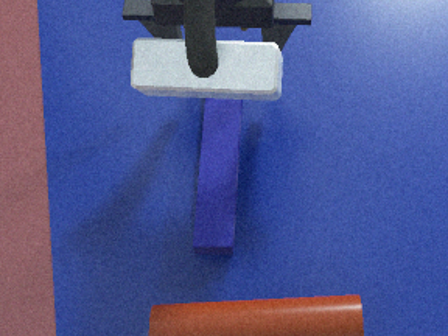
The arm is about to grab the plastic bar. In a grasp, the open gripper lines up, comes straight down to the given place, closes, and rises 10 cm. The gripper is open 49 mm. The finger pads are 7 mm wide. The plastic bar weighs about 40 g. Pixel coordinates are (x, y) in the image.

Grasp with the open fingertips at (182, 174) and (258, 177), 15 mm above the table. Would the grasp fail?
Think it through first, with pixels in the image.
Way in: clear.
Between the pads: nothing. They close 2 mm short of it.
Answer: Yes
